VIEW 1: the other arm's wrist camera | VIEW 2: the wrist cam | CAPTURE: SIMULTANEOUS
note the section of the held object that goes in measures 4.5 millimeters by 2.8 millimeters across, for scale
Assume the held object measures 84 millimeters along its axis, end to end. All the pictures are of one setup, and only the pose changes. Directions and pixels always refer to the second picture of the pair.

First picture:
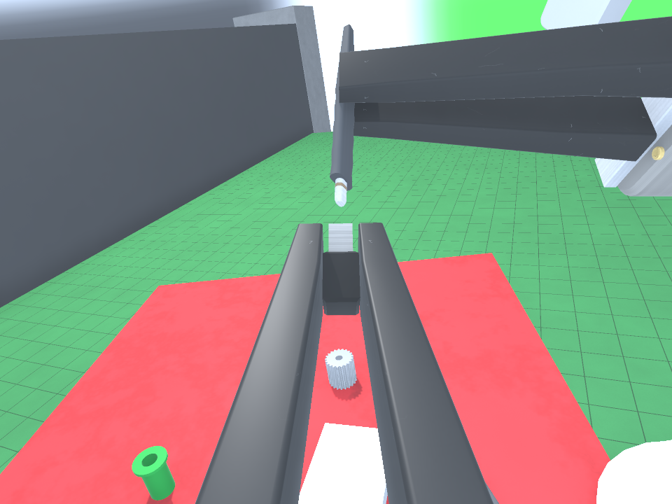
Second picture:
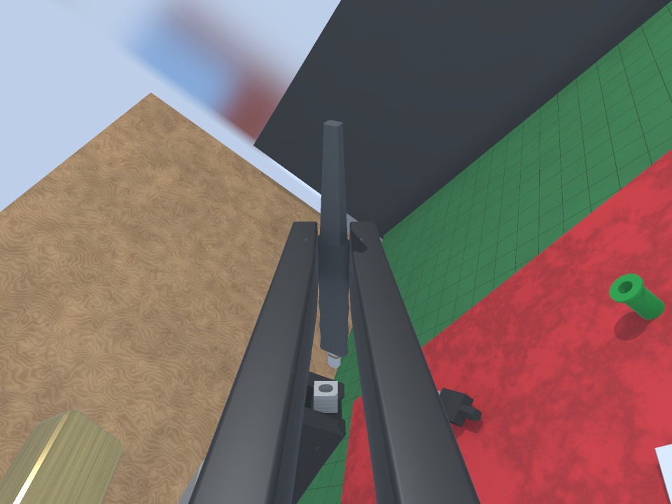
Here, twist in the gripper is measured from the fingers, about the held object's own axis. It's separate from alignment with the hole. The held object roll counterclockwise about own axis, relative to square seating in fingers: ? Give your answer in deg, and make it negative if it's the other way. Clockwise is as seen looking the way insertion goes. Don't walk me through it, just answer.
-29
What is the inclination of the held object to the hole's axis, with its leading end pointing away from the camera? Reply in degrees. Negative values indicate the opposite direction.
3

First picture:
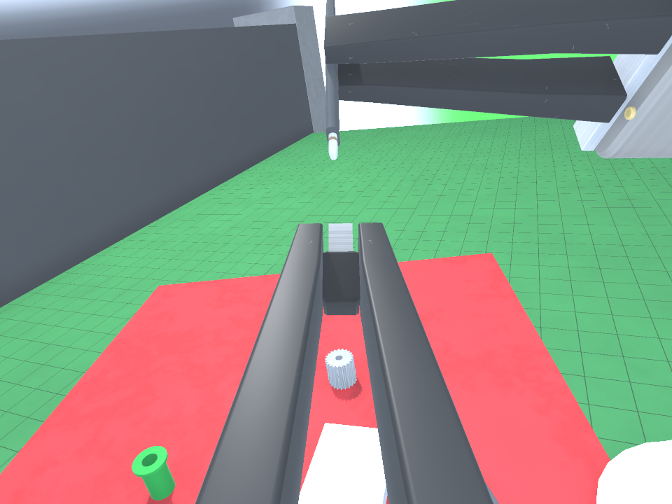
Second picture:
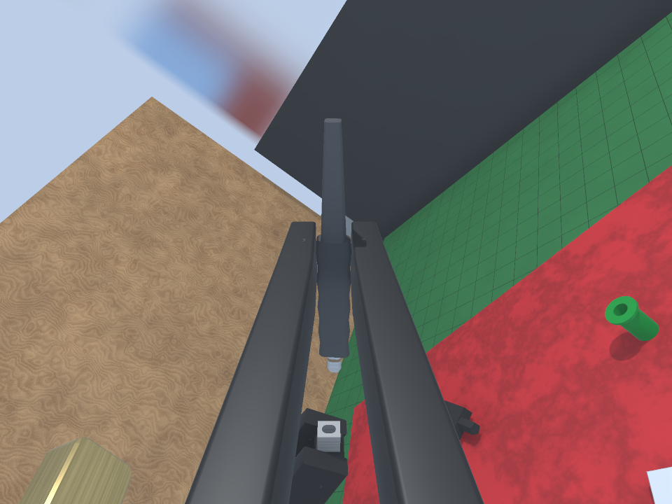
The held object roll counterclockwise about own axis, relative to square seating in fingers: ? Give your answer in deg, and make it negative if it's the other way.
-5
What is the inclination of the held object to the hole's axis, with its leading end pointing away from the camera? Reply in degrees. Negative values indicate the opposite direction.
-1

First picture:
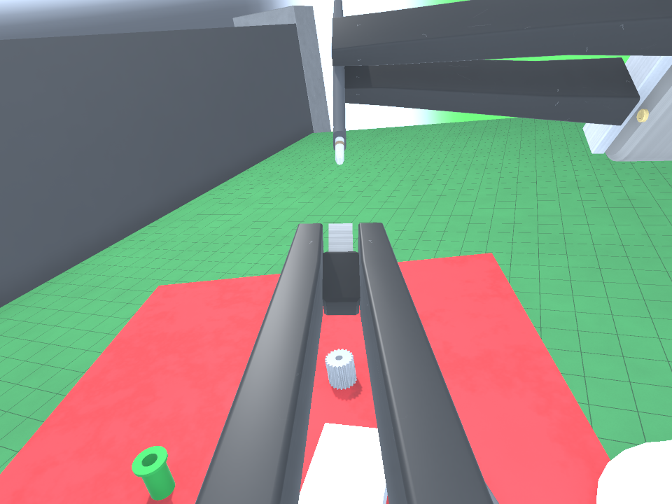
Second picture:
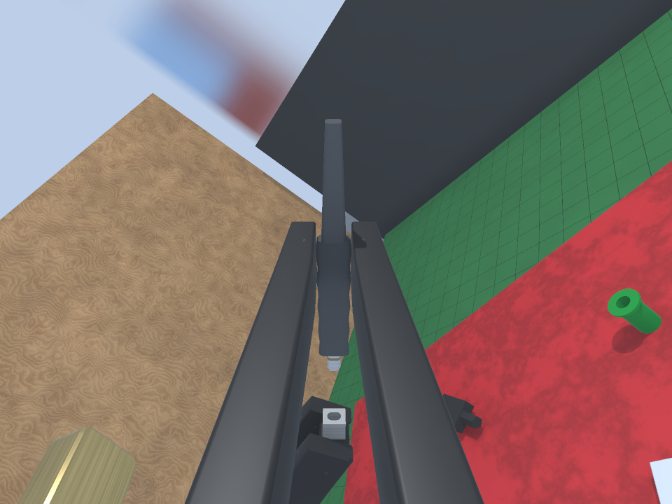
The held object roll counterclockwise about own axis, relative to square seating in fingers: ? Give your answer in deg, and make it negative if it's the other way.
0
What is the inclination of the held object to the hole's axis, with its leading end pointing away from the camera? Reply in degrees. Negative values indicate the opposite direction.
0
